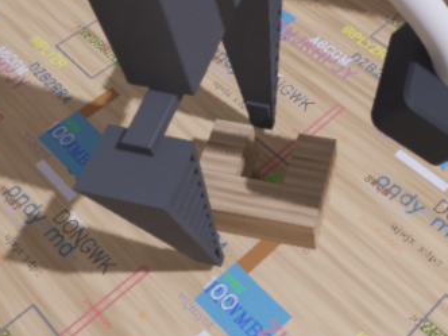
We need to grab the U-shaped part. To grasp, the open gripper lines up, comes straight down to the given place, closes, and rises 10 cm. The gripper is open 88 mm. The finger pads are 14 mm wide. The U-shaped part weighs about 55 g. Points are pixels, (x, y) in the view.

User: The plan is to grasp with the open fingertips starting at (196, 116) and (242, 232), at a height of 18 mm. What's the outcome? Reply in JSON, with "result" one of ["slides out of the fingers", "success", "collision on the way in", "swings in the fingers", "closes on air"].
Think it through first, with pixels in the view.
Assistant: Way in: clear.
The fingers overlap it by 10 mm from their tips.
They meet a corner or a slope.
That's too steep for friction to hold.
Answer: {"result": "slides out of the fingers"}
